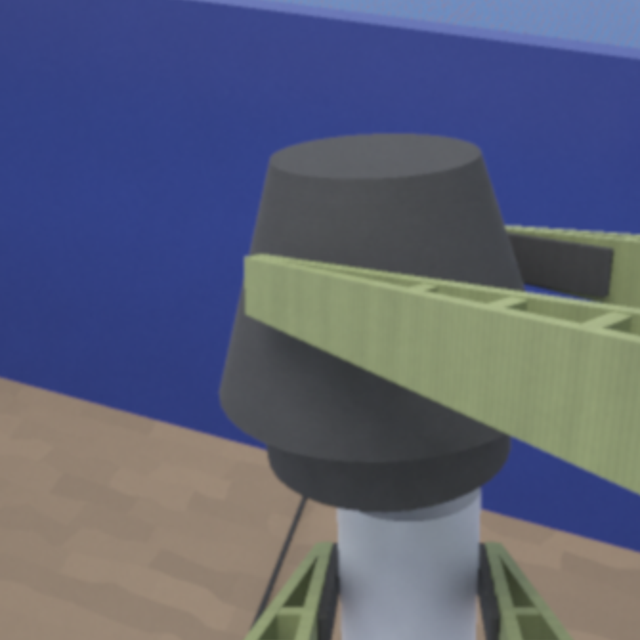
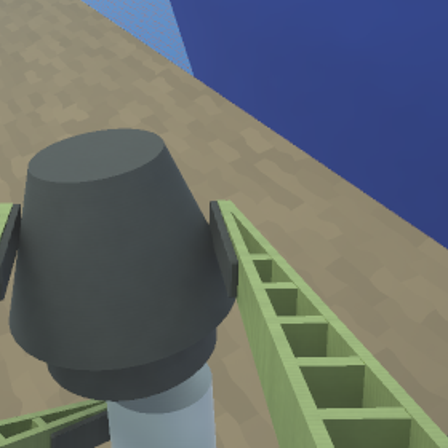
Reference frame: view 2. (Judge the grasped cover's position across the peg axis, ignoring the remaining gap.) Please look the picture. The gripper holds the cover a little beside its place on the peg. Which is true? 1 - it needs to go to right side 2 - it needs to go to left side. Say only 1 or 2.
1
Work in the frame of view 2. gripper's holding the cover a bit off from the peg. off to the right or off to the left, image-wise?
to the left
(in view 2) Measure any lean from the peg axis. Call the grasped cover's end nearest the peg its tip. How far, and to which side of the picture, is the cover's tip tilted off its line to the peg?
5° to the right
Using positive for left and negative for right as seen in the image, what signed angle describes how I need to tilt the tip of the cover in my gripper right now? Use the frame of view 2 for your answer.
5°
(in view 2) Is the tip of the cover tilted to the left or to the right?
The tip is tilted to the right.
